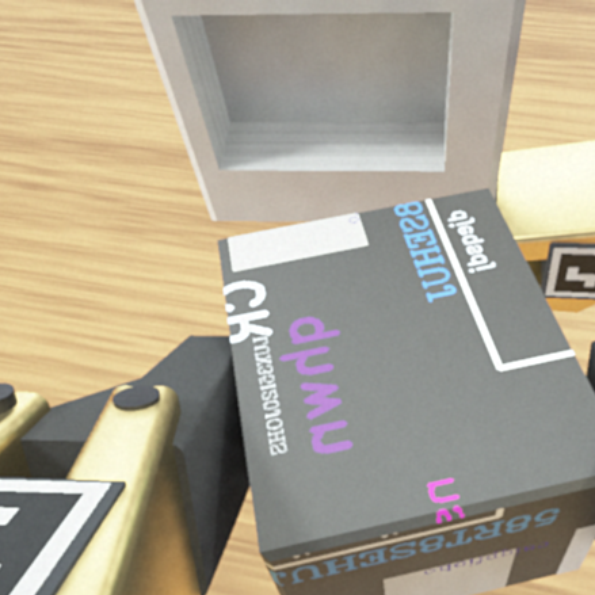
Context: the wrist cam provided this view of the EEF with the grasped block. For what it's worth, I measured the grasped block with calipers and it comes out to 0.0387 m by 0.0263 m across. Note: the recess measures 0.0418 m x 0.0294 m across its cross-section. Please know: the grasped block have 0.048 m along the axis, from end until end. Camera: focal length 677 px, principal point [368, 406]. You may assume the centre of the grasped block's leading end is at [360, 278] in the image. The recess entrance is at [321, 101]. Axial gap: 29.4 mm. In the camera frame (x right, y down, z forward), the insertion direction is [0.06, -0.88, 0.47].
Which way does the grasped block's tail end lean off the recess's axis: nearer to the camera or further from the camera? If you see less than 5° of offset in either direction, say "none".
Nearer
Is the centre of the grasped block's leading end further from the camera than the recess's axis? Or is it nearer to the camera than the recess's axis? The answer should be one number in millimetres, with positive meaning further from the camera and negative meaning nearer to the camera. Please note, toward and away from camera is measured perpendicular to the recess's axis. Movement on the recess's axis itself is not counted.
8
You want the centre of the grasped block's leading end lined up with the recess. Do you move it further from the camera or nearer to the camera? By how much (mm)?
Nearer, 8 mm
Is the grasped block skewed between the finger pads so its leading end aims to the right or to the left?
Left
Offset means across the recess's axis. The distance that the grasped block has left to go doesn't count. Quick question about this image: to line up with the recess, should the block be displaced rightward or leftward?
It should be displaced leftward.
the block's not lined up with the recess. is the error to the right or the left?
to the right
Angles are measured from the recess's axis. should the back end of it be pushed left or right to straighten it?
left
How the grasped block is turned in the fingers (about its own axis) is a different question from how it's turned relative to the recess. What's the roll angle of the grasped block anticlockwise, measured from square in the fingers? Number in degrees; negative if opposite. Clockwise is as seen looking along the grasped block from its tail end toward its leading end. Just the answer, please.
1
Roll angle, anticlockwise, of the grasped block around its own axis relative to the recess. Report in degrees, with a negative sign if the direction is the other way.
0
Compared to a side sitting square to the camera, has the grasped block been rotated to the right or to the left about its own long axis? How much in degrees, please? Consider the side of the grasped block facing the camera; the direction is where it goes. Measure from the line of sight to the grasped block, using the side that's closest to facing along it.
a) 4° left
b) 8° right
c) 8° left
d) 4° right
b
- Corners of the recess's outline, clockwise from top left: [171, 15], [454, 12], [444, 171], [219, 170]
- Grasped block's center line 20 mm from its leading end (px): [390, 376]
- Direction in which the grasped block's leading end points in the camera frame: [-0.22, -0.80, 0.57]
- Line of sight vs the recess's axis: 38°
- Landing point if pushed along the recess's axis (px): [371, 145]
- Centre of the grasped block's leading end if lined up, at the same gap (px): [302, 237]
